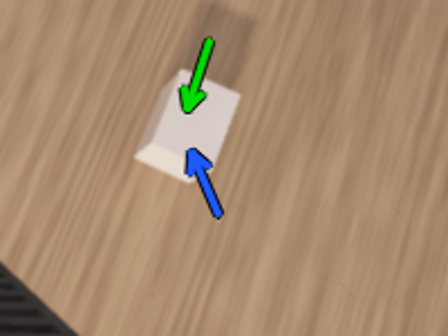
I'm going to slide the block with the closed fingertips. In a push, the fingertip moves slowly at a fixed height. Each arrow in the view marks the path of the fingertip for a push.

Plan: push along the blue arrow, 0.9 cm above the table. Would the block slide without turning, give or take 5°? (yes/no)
no
